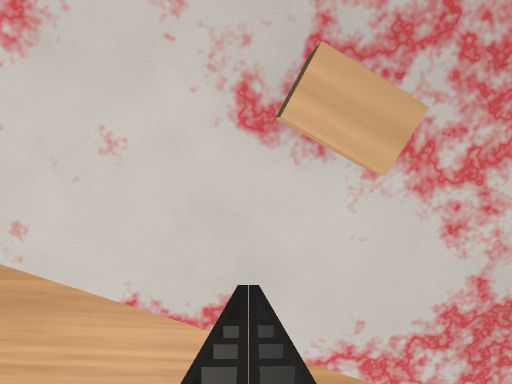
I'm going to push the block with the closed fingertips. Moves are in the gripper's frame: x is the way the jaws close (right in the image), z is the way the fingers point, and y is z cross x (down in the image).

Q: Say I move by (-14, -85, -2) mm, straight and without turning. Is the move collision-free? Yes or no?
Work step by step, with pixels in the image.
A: Path of the gripper's tip: (248, 296) to (197, 28)
Height above the table: 6 mm to 8 mm
Nothing is in the way.
Answer: Yes
